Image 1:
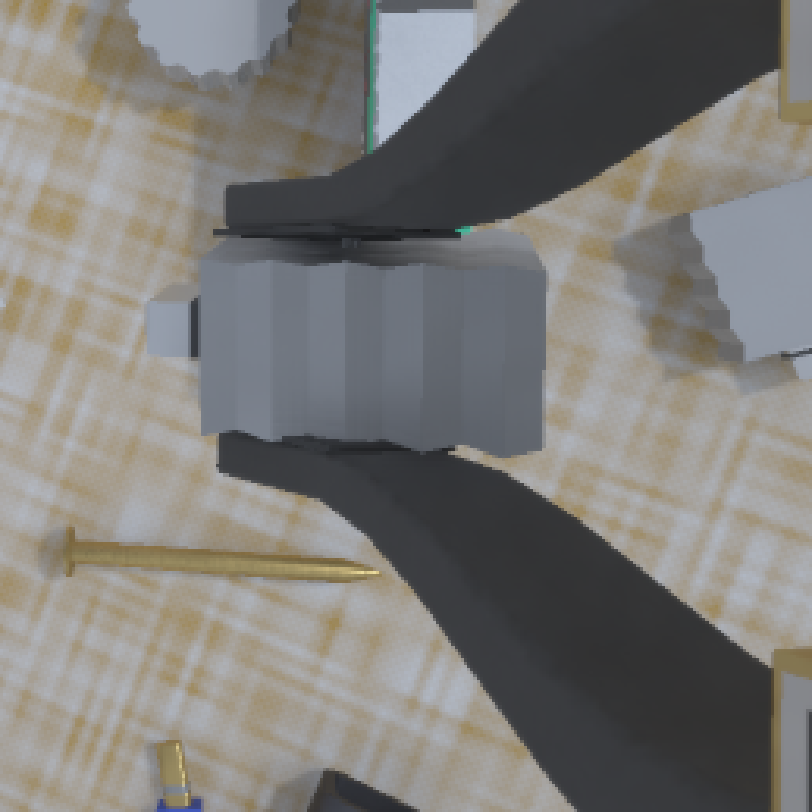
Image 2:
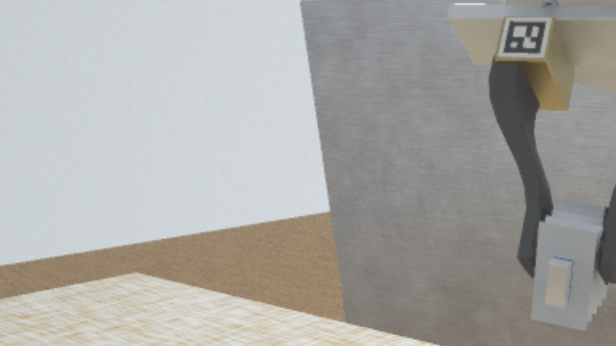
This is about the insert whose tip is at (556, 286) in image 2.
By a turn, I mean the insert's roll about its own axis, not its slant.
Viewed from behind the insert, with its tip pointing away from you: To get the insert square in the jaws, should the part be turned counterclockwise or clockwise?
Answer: Clockwise
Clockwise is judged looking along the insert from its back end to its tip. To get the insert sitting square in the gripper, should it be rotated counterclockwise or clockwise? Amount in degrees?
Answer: 9° clockwise
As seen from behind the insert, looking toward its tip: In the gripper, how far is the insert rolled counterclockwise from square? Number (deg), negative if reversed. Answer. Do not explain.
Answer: 9
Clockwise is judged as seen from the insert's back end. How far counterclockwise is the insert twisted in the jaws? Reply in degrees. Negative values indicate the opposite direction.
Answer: 9
